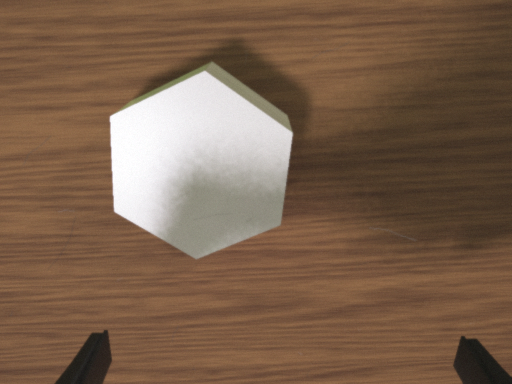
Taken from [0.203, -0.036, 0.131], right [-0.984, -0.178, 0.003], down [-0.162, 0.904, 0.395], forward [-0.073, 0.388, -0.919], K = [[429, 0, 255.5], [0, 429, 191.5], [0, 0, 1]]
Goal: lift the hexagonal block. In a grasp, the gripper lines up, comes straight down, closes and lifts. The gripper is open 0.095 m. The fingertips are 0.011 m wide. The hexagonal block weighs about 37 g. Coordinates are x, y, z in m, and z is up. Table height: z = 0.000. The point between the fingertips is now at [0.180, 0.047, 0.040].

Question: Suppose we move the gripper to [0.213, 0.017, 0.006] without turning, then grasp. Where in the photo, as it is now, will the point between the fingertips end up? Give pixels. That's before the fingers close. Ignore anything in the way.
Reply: [195, 182]

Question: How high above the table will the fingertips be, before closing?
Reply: 0.006 m

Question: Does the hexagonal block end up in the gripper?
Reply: Yes.

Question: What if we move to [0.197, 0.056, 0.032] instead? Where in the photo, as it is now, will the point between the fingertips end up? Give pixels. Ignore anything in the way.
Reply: [221, 342]

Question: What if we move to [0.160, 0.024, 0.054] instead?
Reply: [396, 326]

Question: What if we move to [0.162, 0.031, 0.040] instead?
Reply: [365, 310]
